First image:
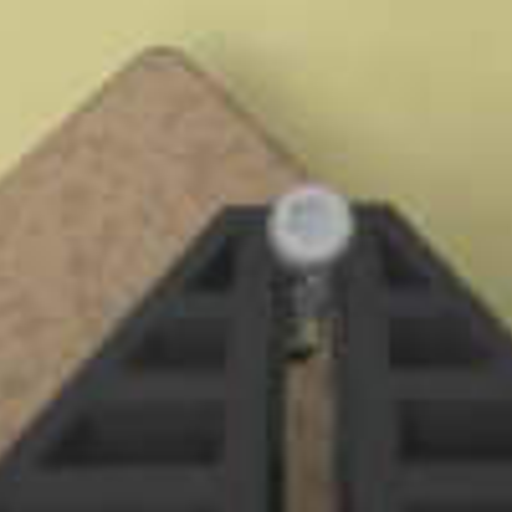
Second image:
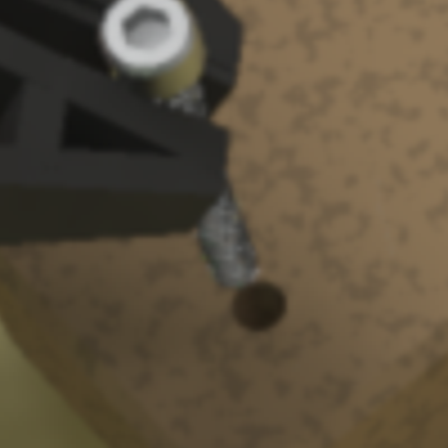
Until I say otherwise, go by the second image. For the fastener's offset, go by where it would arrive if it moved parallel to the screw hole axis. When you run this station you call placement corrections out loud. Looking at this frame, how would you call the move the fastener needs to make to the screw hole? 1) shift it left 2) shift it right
2
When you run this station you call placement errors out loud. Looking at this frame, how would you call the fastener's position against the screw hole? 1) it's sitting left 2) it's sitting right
1
